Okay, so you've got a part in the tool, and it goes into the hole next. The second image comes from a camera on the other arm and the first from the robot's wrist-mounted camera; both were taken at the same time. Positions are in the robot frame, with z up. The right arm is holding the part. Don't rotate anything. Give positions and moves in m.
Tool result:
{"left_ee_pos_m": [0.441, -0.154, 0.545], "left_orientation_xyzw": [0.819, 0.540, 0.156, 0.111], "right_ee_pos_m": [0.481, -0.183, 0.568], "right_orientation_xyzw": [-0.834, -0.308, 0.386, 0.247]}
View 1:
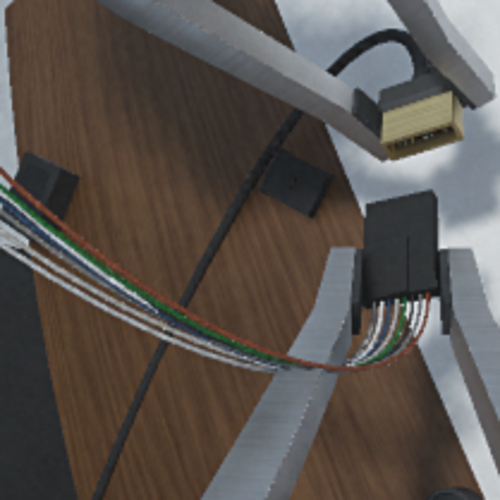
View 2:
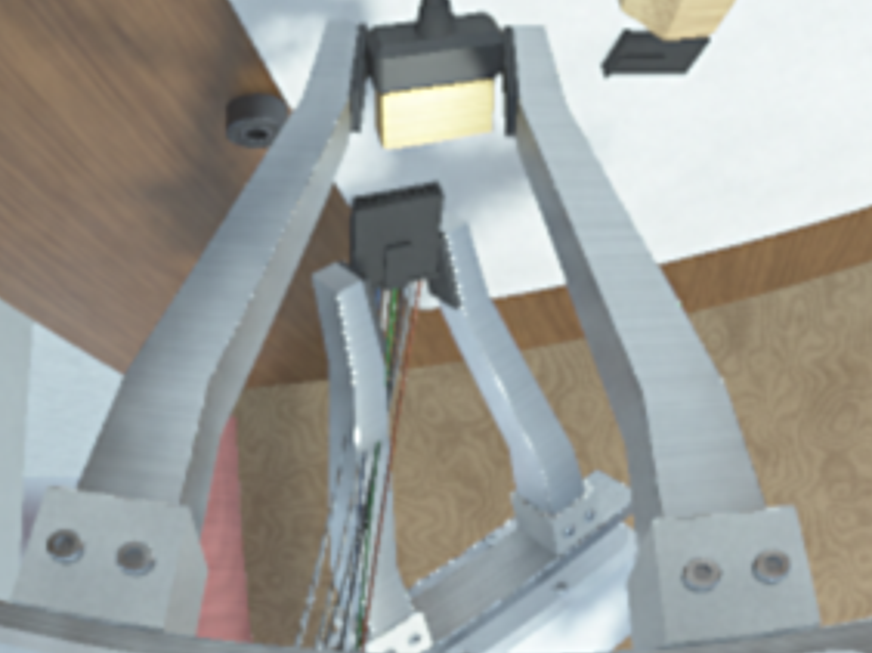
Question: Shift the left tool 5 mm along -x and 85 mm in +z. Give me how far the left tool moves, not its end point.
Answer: [-0.005, 0.000, 0.085]

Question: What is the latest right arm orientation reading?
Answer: [-0.834, -0.308, 0.386, 0.247]
